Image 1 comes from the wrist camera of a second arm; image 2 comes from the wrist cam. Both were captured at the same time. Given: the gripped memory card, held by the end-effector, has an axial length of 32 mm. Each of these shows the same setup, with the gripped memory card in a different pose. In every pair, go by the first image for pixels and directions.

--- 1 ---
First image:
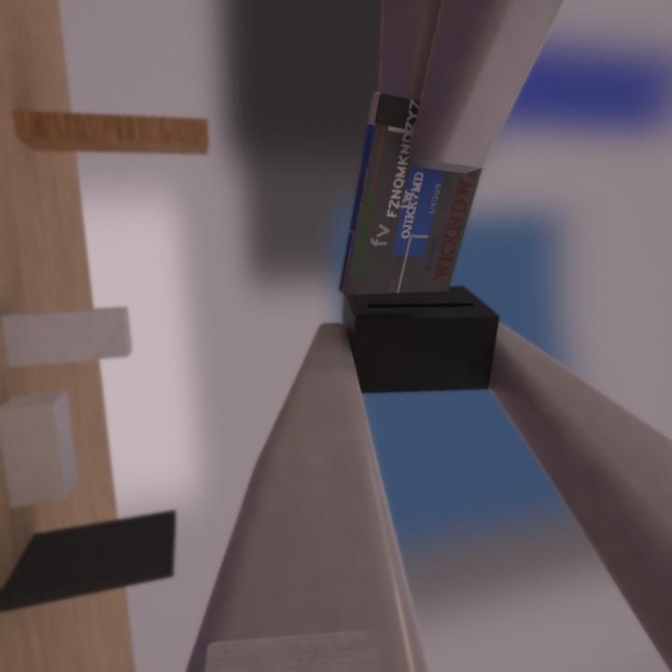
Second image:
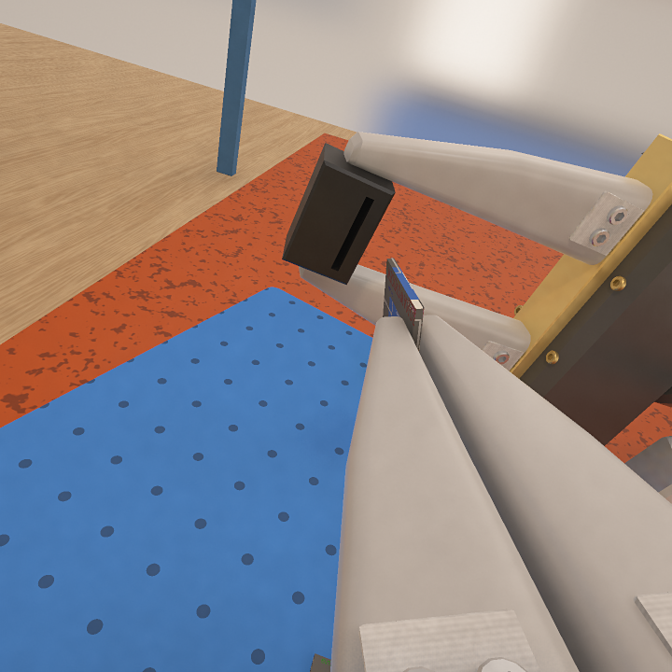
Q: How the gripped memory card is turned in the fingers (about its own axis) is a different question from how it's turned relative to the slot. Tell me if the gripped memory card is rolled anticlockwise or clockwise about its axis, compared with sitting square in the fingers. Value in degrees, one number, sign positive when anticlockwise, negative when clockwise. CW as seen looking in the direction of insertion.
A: 0
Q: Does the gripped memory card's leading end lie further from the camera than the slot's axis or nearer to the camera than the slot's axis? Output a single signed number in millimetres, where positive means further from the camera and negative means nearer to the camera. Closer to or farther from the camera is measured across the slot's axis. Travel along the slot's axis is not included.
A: -18.1
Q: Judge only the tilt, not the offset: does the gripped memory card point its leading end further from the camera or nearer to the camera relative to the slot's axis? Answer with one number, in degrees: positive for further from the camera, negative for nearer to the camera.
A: 1

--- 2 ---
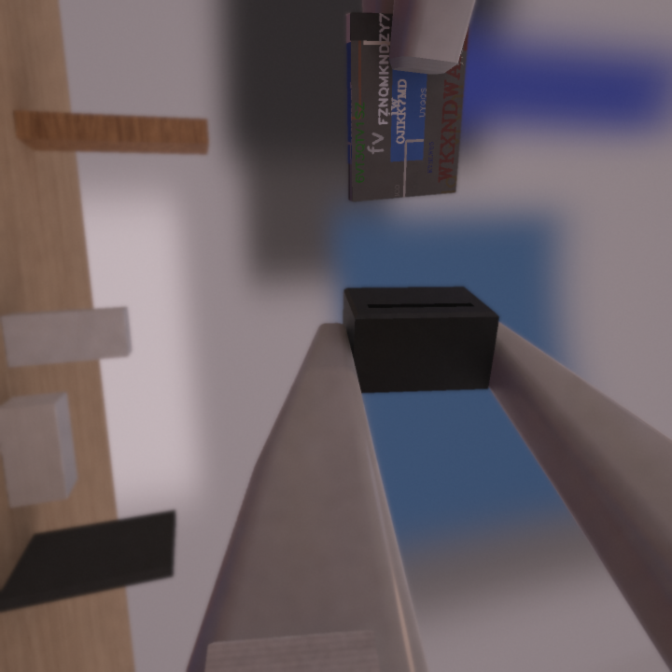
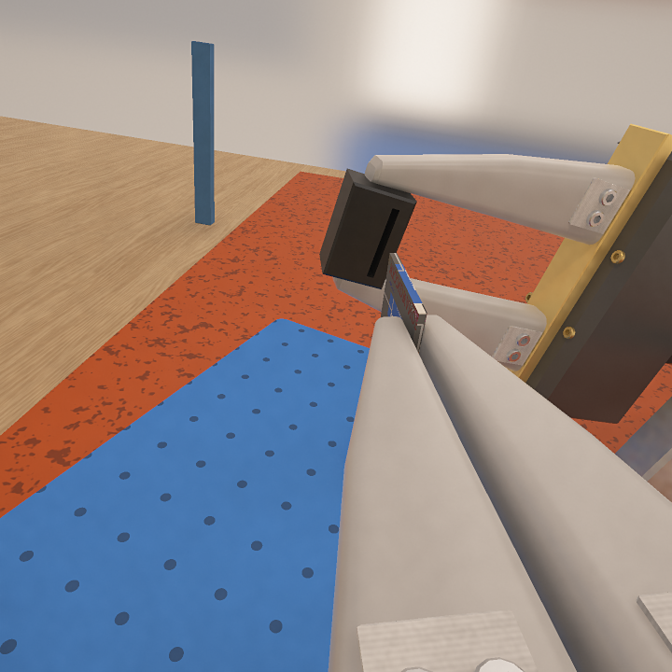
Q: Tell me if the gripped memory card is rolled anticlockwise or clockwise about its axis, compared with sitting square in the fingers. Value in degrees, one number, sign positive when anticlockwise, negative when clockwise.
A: -3
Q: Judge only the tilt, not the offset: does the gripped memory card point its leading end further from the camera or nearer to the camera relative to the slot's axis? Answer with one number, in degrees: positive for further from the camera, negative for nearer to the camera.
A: 3

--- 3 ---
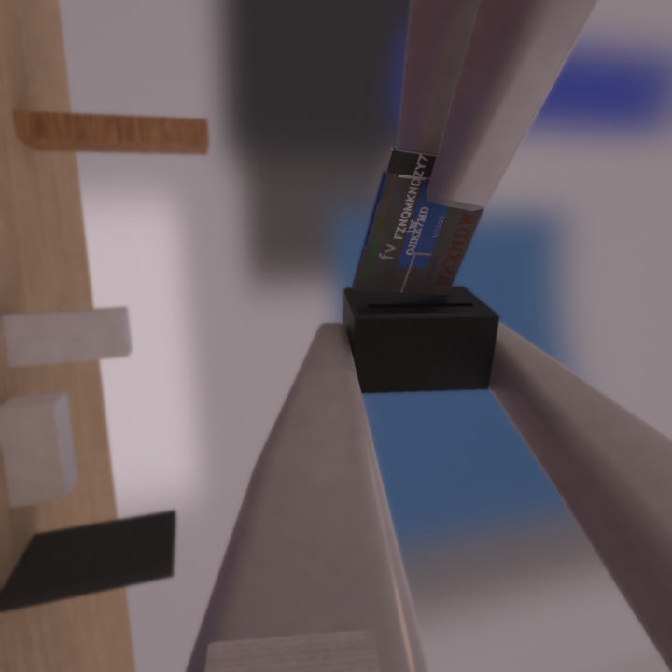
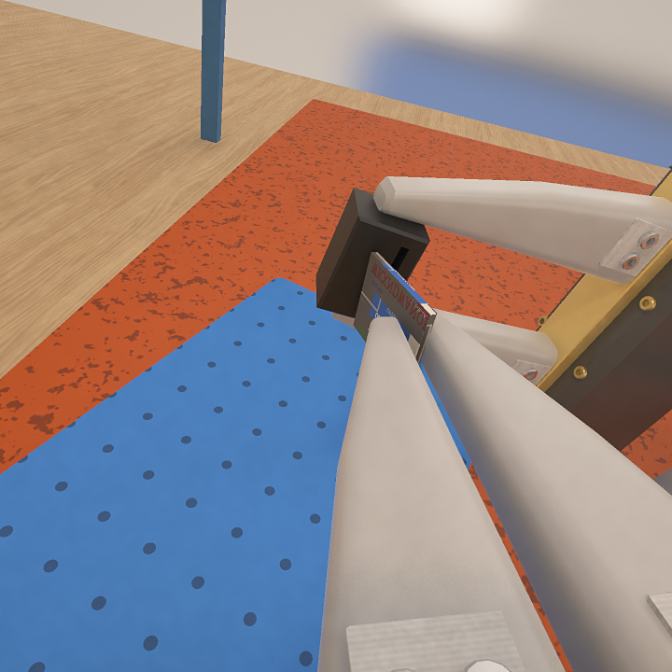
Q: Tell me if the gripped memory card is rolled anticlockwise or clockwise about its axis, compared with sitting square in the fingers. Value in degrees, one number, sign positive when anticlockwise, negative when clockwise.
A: -10
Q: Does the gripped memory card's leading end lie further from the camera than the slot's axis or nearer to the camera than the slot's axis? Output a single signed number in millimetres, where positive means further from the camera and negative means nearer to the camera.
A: 4.4
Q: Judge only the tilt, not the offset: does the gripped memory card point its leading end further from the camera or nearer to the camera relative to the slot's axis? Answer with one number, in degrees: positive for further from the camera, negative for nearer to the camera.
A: 14

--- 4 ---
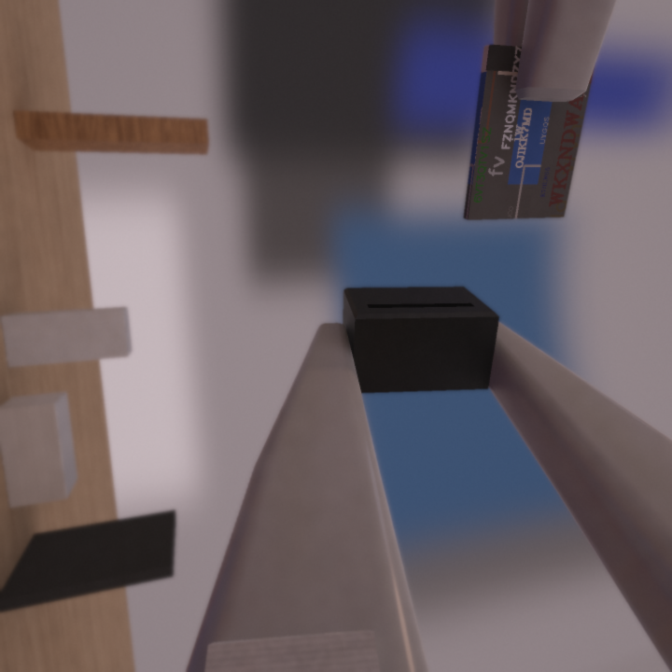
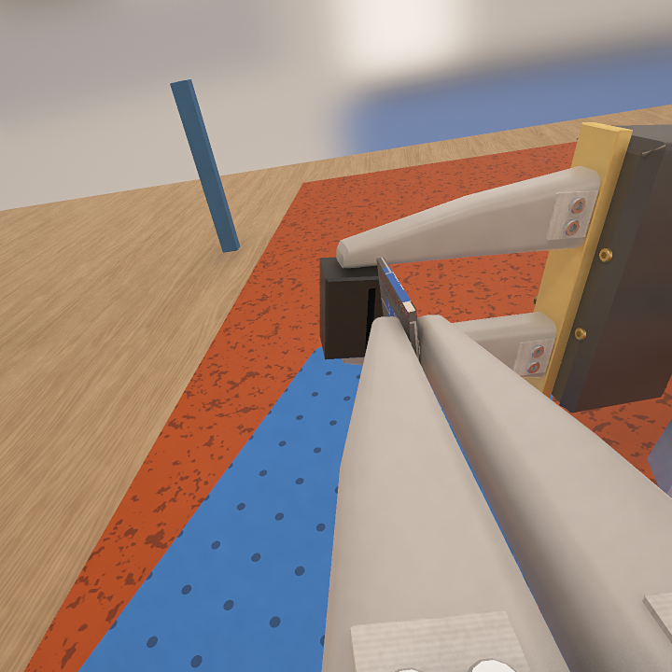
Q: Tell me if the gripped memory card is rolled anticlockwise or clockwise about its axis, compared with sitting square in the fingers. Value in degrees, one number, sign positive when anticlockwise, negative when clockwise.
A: 10
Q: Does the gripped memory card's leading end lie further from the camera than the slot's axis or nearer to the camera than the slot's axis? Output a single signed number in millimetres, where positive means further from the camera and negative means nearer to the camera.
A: 7.8
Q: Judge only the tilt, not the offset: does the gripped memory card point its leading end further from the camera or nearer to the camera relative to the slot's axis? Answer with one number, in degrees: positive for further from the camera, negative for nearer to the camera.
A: 1

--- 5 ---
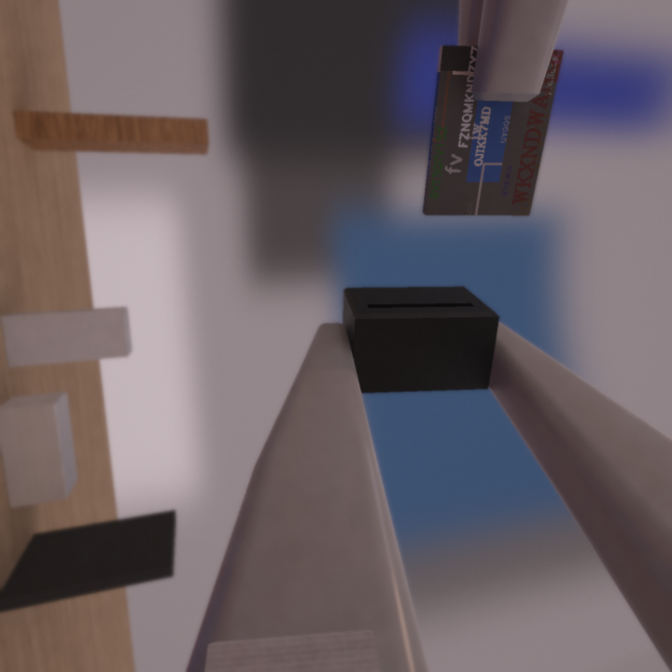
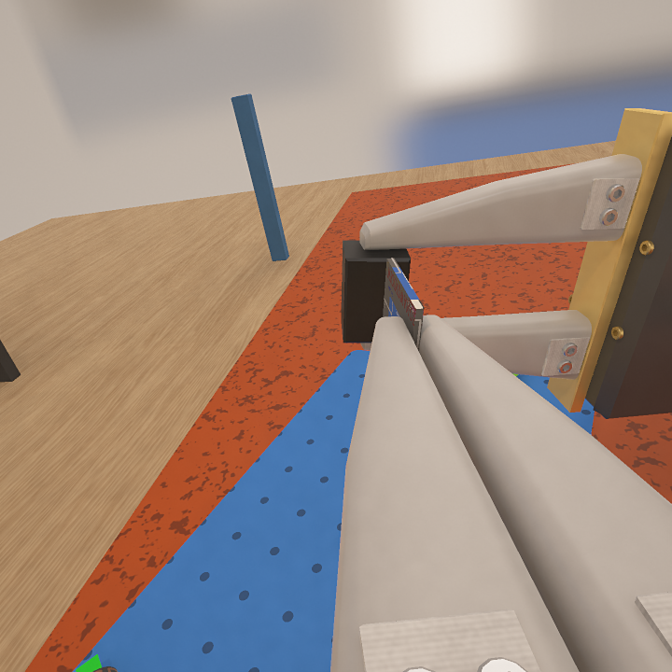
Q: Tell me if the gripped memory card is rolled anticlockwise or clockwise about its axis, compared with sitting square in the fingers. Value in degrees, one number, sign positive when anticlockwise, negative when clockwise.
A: 0
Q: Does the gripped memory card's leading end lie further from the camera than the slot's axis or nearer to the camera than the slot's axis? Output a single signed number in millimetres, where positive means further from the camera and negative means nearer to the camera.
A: 7.9
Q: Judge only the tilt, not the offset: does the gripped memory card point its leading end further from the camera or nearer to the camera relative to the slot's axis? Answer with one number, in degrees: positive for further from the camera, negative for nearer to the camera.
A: 4

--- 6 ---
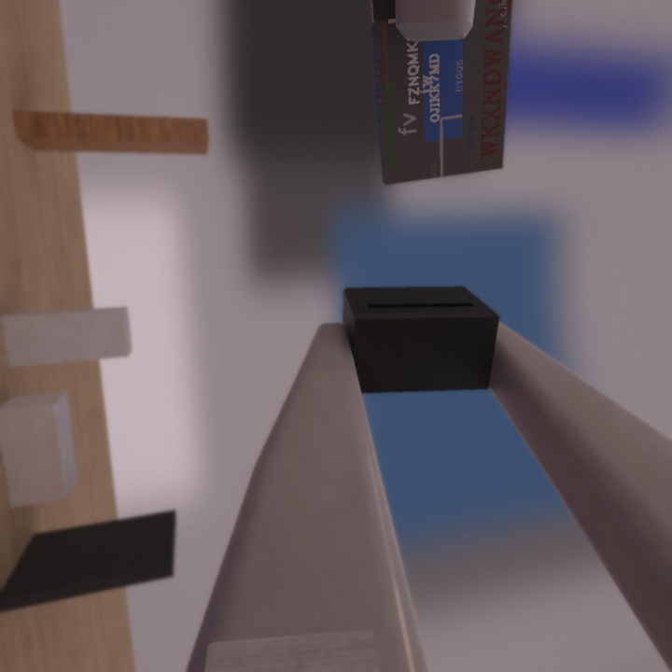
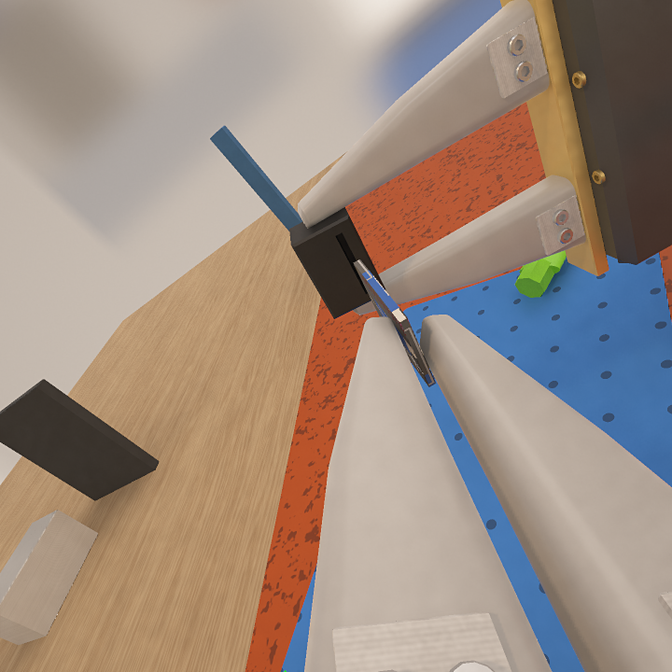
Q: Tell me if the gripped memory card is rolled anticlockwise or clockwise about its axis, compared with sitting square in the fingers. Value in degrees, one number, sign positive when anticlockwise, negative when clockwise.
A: 26
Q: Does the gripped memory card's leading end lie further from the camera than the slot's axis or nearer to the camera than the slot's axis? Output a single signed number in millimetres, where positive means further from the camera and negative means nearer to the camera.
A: -1.3
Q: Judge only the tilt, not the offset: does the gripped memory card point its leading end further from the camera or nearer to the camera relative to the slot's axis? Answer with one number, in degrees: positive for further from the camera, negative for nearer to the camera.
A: 10
